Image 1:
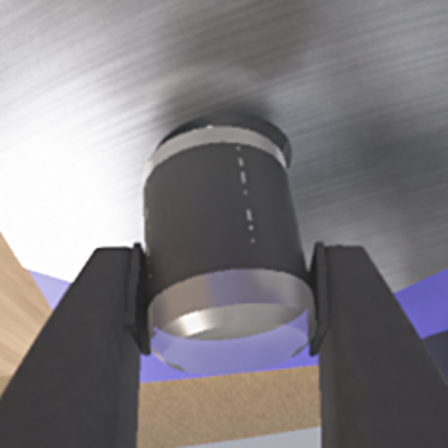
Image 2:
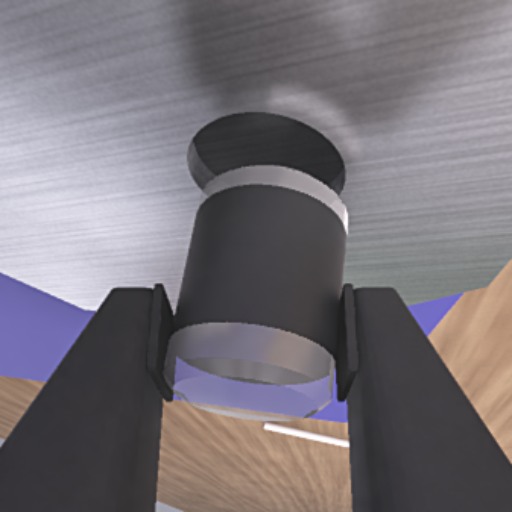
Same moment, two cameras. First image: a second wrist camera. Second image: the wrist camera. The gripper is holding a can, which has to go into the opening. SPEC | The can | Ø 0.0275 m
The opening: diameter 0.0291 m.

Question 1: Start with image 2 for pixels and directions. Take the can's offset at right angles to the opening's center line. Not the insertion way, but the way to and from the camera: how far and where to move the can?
3.8 mm closer to the camera
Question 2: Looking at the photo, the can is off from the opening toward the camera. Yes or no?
No
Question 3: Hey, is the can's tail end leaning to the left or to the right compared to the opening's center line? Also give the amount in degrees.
0 deg
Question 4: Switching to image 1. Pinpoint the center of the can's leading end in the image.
(213, 168)
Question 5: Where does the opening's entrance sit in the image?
(222, 162)
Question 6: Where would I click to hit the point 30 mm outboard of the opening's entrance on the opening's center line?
(240, 293)
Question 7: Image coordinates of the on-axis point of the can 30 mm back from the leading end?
(230, 308)
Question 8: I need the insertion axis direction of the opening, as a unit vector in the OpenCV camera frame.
[-0.13, -0.90, 0.42]
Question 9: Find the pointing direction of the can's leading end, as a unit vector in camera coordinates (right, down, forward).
[-0.13, -0.90, 0.42]
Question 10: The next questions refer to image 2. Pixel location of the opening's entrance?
(265, 173)
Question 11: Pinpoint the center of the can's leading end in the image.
(274, 208)
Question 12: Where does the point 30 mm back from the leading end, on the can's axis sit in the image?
(252, 357)
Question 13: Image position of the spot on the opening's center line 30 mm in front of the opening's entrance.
(242, 321)
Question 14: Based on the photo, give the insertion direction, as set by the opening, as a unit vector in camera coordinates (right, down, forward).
[0.13, -0.92, 0.37]
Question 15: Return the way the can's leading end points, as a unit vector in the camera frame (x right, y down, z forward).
[0.13, -0.92, 0.37]
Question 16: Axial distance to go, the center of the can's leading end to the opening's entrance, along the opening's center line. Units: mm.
4.5 mm
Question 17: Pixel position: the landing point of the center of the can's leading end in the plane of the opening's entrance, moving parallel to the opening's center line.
(277, 188)
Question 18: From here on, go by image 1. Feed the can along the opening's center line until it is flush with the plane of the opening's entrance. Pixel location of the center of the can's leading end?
(211, 151)
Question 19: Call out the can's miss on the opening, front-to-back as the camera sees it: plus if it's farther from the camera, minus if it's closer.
-4.1 mm
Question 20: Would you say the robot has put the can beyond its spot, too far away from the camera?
No
